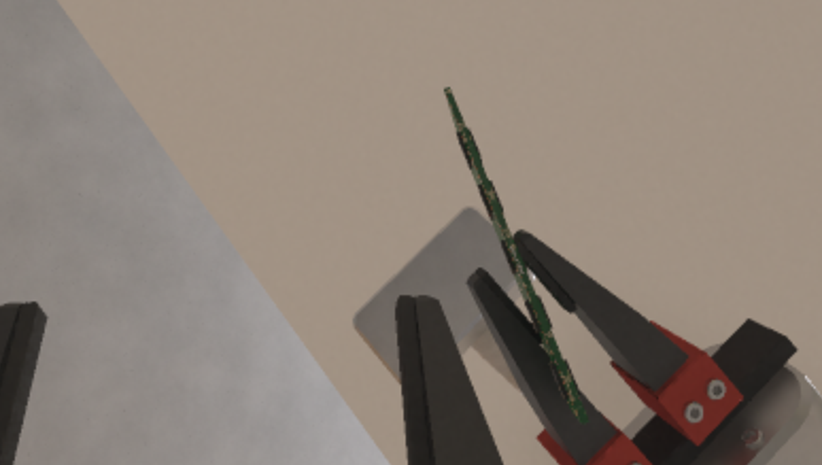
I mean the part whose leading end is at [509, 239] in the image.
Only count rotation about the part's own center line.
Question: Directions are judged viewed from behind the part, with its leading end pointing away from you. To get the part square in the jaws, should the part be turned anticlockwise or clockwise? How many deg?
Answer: clockwise, 23°
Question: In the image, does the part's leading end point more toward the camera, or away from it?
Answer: toward
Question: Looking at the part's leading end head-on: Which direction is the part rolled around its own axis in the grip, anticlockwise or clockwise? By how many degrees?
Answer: clockwise, 23°
